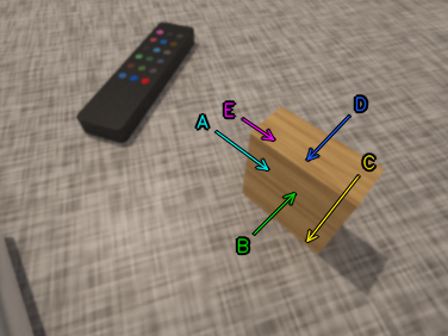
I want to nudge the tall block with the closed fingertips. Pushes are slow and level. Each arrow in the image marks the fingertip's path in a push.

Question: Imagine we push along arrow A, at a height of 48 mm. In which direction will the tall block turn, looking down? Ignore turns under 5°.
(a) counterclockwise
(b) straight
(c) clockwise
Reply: a
